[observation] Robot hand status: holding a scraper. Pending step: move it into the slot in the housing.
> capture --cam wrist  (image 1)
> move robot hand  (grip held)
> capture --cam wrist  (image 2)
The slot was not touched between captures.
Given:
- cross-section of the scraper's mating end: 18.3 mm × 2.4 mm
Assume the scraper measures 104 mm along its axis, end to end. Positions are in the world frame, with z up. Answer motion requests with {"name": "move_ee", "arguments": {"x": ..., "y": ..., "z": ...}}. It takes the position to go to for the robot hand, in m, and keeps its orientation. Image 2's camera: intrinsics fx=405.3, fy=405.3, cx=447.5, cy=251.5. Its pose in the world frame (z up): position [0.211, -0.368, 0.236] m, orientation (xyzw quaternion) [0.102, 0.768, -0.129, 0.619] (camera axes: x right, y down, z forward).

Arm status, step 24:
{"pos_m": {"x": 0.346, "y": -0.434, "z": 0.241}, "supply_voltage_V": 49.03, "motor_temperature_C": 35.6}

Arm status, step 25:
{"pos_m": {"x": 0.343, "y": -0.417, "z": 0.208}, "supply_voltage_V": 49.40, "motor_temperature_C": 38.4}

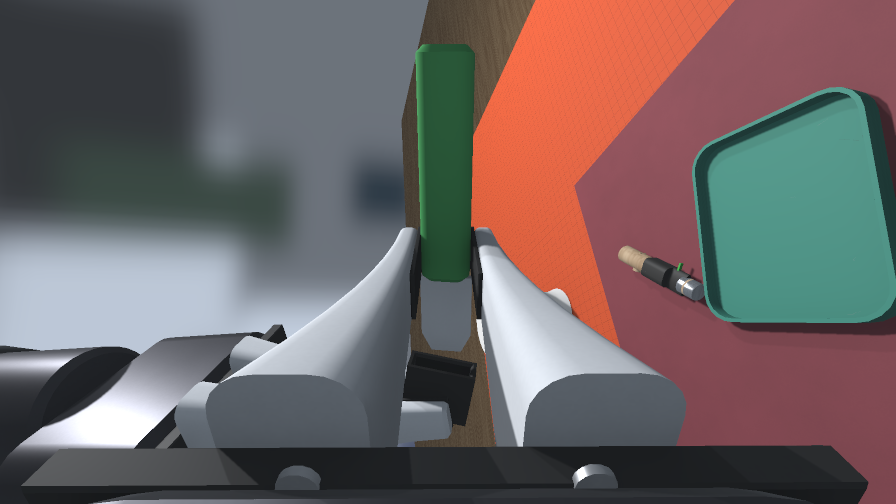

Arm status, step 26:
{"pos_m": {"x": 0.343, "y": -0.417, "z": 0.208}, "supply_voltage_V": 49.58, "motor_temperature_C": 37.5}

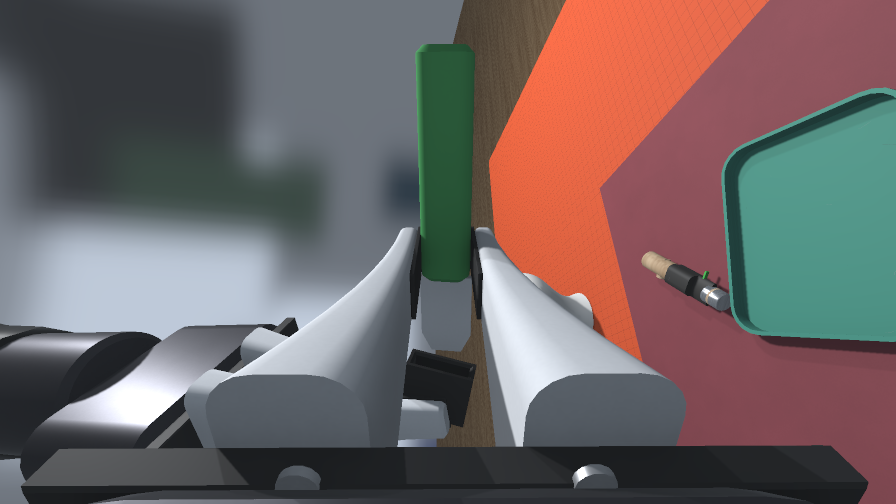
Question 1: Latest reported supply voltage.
49.58 V
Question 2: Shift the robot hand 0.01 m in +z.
{"name": "move_ee", "arguments": {"x": 0.343, "y": -0.417, "z": 0.218}}
